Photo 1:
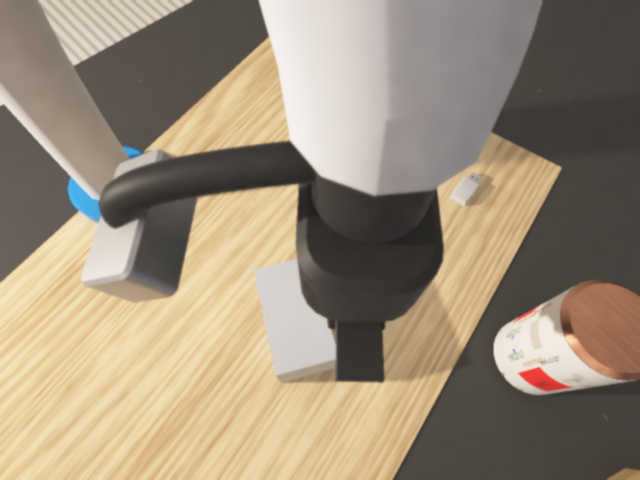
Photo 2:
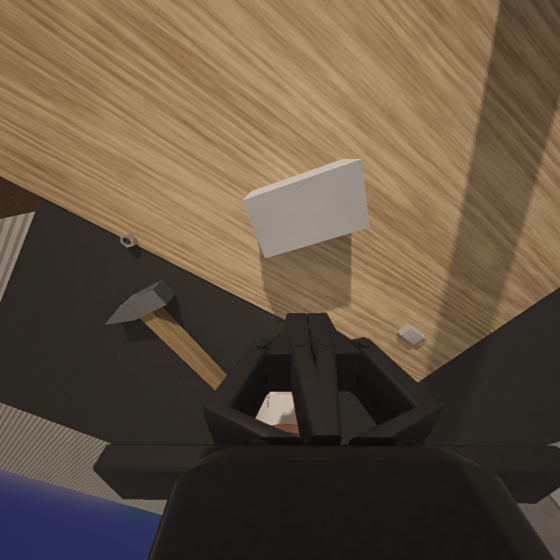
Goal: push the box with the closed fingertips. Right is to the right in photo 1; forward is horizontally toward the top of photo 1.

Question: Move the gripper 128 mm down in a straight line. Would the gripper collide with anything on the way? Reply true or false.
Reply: true
